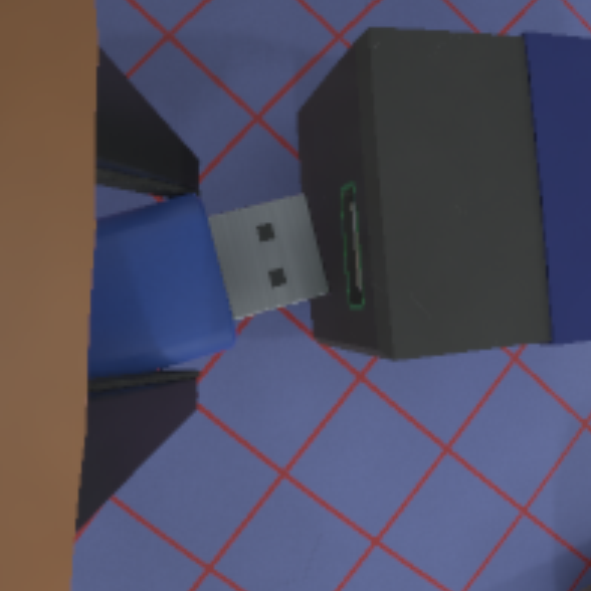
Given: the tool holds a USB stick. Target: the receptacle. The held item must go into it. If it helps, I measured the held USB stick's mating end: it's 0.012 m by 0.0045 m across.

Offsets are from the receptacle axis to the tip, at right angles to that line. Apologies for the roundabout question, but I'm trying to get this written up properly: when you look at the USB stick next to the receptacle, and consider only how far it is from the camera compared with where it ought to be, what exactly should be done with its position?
Move it closer to the camera

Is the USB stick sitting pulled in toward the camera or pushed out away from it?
Pushed out away from the camera, 8 mm.

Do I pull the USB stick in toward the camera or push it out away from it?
Pull it in toward the camera, 8 mm.

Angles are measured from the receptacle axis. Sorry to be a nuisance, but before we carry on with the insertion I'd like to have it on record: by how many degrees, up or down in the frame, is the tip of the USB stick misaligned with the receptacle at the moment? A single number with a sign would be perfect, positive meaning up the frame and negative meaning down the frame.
+10°
